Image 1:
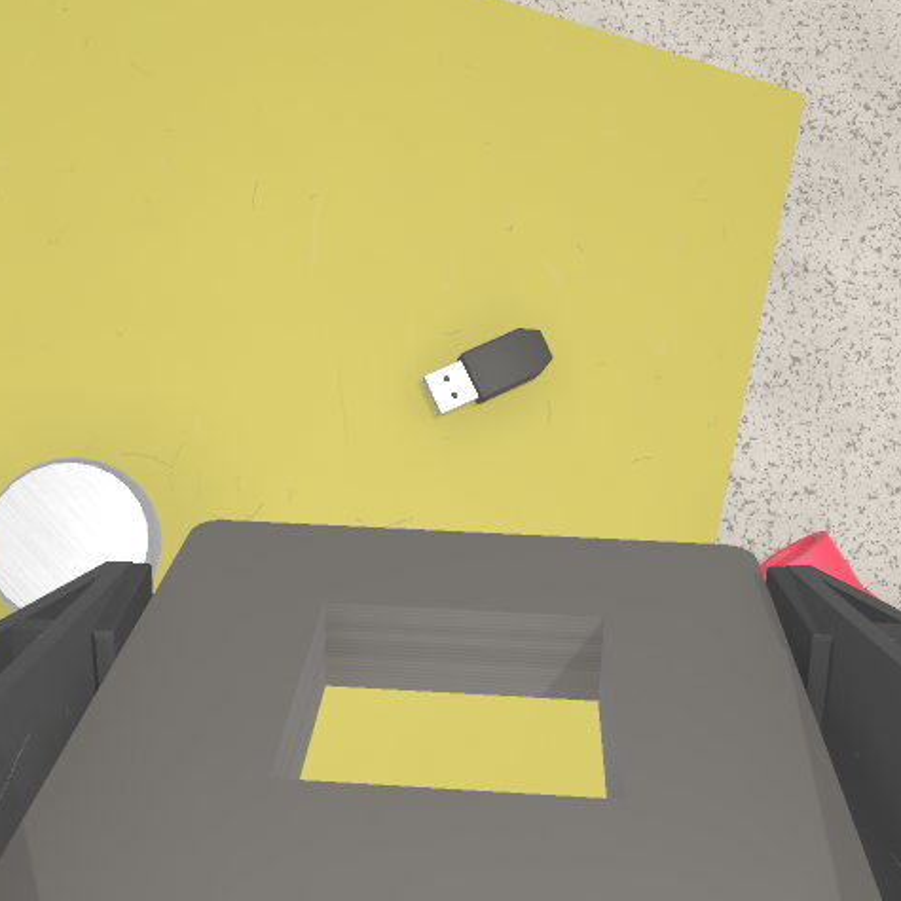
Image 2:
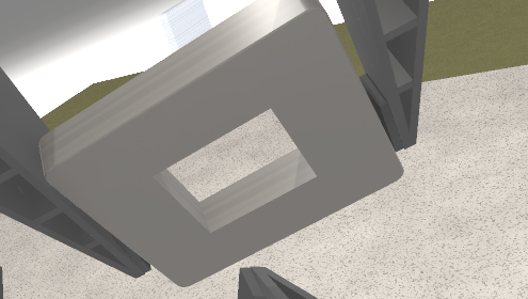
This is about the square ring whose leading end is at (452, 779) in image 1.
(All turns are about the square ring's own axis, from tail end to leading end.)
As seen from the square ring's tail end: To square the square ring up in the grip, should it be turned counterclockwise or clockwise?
Counterclockwise
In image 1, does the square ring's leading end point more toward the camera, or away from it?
Away
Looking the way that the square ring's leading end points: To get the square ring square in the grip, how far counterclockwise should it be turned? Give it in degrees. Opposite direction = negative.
4
